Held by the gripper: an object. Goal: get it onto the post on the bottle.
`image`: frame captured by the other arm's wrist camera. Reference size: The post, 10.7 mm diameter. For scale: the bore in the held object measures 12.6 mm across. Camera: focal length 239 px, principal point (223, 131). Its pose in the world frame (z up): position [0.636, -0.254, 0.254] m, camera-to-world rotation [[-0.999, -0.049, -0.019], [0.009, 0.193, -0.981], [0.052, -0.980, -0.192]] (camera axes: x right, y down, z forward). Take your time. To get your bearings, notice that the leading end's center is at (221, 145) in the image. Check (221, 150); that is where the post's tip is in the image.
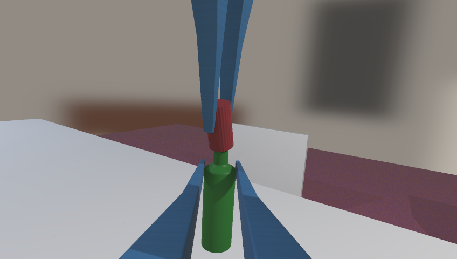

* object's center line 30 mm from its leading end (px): (217, 105)
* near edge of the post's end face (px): (220, 152)
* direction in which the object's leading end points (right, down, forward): [0.09, 0.90, 0.42]
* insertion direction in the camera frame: [-0.05, 0.98, 0.19]
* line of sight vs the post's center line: 74°
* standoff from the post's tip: 3.5 mm
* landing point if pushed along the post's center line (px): (221, 150)
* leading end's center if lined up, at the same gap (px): (221, 145)
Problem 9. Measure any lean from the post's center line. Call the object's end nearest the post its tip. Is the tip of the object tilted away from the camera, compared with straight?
Yes
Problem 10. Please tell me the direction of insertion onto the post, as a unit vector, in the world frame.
[0.00, 0.00, -1.00]
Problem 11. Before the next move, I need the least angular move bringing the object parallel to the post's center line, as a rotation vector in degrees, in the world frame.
[14, -8, 0]
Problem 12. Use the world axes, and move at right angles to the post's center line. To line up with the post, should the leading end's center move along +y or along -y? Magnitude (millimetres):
Unclear from this view: probably between 7.0 mm -y and 4.0 mm +y. I'd look again from closer, or from another side.
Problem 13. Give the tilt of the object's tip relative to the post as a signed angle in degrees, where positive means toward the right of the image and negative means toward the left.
+8°
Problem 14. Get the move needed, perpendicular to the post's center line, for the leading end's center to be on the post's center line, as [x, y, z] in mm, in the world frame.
[0.1, -0.4, 0.0]
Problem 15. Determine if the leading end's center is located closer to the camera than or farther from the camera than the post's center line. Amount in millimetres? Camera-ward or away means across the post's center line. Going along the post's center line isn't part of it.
Hard to tell from this view: somewhere between 8.0 mm closer and 3.0 mm farther. I'd look again from closer, or from another side.
